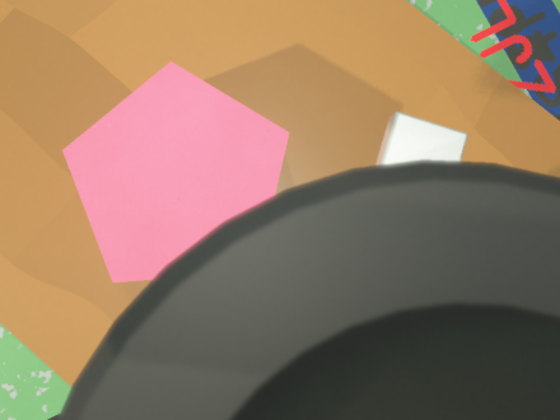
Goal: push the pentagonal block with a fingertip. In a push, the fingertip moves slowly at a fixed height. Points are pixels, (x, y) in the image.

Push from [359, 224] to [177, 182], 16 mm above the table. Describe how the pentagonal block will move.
It slides along with almost no turn.
